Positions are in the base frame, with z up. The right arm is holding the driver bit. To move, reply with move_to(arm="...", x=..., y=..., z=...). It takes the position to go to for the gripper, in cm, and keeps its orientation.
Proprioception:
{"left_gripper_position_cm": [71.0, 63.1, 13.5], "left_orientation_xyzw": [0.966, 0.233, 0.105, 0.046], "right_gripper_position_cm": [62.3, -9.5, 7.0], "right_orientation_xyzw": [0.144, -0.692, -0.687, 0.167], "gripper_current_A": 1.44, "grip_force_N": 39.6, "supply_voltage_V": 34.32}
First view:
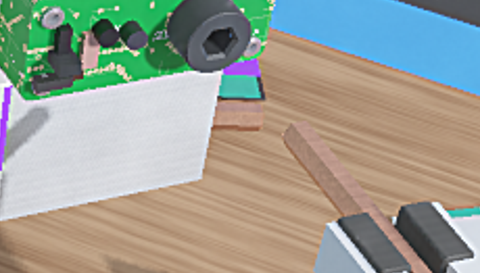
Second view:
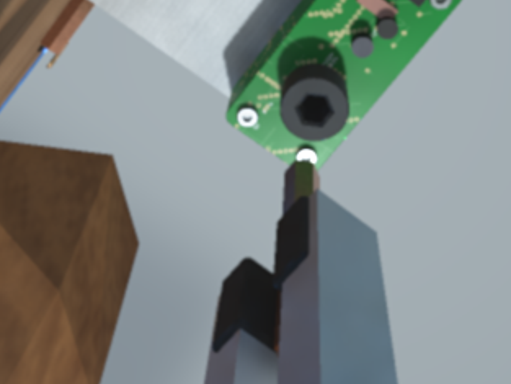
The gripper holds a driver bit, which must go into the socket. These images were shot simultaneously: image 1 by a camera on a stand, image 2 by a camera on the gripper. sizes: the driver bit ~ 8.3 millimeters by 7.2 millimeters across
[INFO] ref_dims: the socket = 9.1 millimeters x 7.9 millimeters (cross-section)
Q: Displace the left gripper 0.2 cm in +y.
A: move_to(arm="left", x=71.0, y=63.3, z=13.5)
